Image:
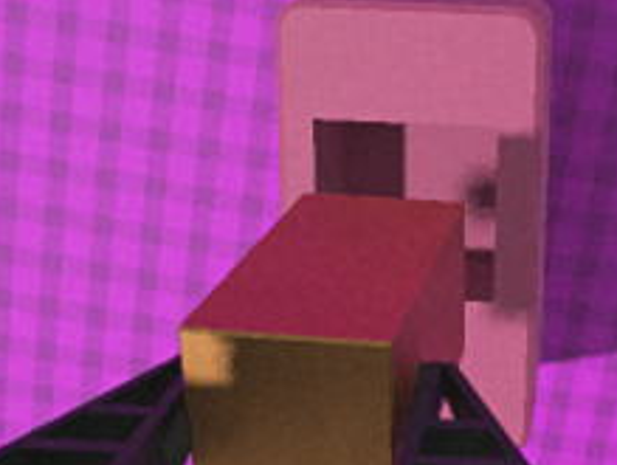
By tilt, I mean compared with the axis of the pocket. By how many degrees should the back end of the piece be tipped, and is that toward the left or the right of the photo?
4.0°, toward the right.
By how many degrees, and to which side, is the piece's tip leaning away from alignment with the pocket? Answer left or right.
4.0 degrees, right
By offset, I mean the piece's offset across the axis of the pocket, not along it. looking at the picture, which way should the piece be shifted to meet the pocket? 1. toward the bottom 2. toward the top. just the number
2
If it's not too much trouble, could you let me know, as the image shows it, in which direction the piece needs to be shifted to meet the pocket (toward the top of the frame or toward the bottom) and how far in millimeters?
Toward the top of the frame, 2.1 mm
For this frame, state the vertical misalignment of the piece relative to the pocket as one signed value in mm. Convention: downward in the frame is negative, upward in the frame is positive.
-2.1 mm
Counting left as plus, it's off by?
-1.6 mm
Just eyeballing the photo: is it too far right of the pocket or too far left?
It's too far right.
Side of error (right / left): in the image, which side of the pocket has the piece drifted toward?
Right
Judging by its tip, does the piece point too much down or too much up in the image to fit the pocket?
up
